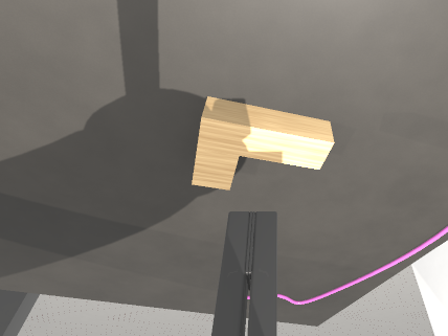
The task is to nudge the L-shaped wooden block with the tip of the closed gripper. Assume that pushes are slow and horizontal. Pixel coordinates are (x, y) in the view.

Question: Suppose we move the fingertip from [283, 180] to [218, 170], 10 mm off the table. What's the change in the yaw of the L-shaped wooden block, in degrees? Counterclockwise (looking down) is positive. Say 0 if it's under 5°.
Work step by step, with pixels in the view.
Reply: In the view, it goes mostly left.
The center of mass is at [249, 142].
The push's line passes below the center of mass.
Pushing left, below the center of mass, turns it clockwise.
Answer: -22
